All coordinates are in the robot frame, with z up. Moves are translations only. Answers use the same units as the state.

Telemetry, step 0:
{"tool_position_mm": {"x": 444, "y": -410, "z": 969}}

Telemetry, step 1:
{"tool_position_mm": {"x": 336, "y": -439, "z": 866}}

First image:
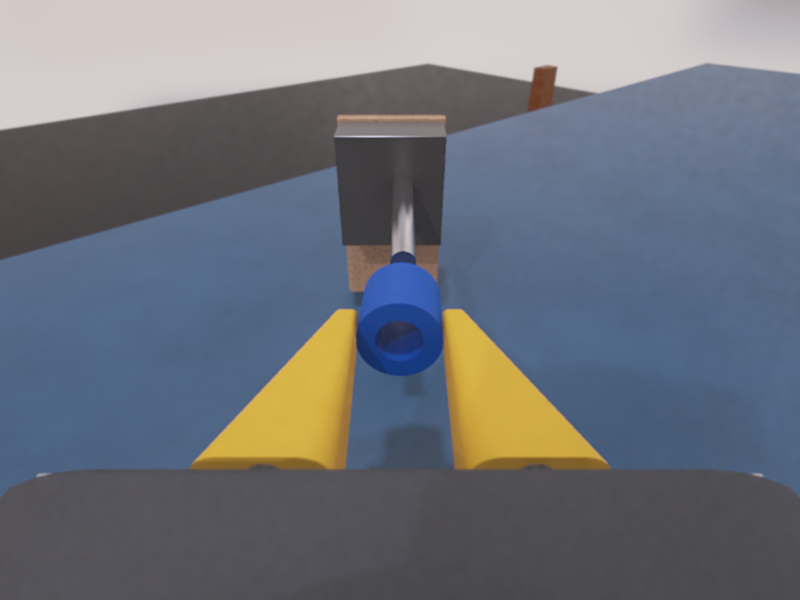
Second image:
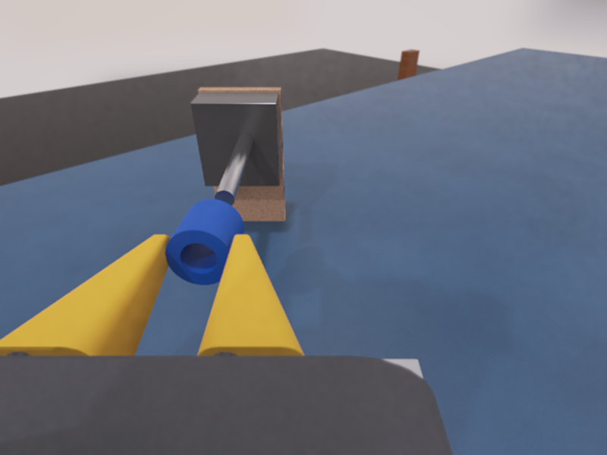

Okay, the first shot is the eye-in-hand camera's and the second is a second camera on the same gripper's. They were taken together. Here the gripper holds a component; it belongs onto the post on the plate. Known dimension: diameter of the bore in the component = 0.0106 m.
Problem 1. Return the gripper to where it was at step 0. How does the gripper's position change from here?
{"x": 108, "y": 29, "z": 103}
